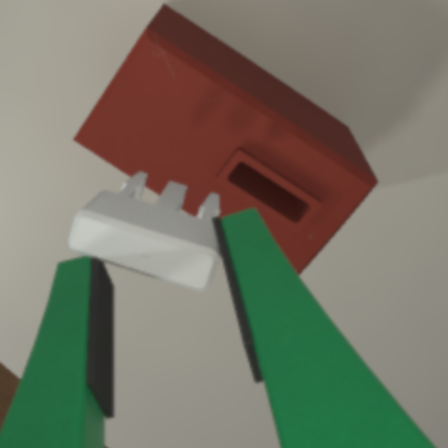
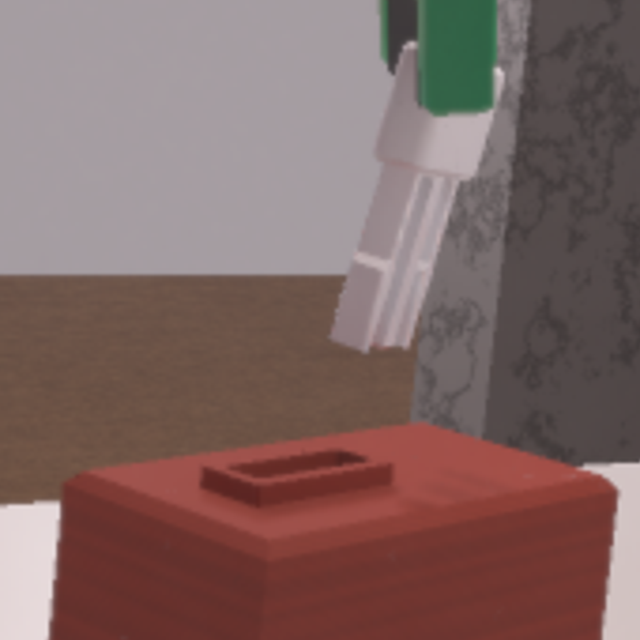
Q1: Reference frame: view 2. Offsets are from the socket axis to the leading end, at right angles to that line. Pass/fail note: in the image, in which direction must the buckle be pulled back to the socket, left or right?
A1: Left
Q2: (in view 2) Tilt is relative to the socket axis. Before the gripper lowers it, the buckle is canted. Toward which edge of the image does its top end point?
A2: Right
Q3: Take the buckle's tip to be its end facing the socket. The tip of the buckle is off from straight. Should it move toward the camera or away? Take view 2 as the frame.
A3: away
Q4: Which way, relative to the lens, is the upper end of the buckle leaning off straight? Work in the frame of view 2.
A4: Away from the lens
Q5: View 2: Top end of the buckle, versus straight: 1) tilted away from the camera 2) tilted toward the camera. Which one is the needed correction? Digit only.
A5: 2
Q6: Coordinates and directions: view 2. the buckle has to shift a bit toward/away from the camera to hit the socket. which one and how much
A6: toward, 22.4 mm
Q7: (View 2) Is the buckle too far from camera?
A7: Yes
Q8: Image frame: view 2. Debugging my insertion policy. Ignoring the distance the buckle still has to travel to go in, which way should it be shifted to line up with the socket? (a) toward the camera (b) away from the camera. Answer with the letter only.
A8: a
